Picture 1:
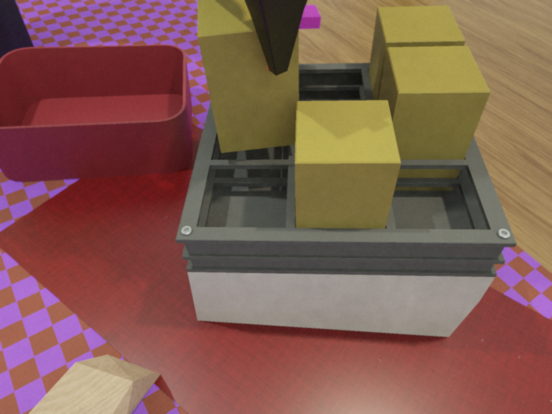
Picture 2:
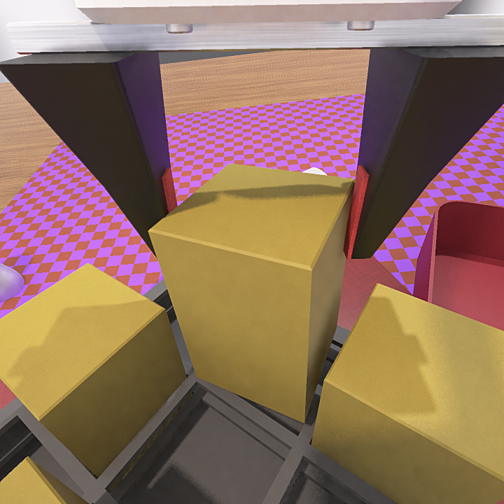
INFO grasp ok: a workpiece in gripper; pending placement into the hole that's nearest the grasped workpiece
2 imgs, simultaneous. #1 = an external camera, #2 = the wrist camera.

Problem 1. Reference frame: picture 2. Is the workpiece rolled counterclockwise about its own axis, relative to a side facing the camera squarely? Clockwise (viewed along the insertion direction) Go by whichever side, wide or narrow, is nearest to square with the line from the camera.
no
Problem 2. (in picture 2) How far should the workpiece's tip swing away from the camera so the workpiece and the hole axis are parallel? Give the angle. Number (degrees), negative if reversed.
1
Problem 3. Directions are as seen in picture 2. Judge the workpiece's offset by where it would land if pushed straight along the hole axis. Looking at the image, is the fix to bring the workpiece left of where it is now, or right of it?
The fix is to bring it right.
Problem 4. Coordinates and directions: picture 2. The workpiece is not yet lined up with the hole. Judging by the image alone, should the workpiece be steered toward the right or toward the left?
Toward the right
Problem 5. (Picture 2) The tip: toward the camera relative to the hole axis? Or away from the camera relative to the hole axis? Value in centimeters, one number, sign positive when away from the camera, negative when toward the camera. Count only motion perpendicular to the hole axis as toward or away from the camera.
-0.27
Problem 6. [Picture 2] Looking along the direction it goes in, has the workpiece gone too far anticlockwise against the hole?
Yes
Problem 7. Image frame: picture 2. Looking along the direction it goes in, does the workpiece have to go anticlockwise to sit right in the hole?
No
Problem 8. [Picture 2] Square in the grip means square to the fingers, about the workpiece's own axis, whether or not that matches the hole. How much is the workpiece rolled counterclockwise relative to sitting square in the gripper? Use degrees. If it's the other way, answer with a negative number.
-26
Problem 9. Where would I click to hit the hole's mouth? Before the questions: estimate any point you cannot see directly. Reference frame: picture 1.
(252, 134)
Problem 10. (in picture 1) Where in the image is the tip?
(257, 123)
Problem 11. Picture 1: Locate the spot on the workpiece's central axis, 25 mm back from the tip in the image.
(253, 92)
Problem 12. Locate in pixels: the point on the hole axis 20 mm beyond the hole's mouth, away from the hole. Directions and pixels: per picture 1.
(249, 110)
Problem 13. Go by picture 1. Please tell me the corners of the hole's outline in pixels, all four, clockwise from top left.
(221, 112), (290, 111), (288, 159), (210, 159)
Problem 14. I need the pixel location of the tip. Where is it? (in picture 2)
(270, 351)
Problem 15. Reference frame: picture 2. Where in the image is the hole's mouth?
(276, 359)
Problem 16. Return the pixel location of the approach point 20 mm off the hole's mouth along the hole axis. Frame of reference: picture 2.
(277, 333)
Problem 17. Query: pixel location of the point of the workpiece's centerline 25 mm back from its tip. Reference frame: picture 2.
(267, 315)
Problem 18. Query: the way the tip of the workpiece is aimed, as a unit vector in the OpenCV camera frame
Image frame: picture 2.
[0.08, 0.78, 0.62]
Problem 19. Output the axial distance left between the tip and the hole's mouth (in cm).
1.01 cm
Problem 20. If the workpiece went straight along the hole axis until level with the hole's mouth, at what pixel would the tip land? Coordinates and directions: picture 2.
(270, 363)
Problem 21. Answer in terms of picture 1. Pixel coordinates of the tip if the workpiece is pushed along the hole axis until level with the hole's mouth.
(258, 135)
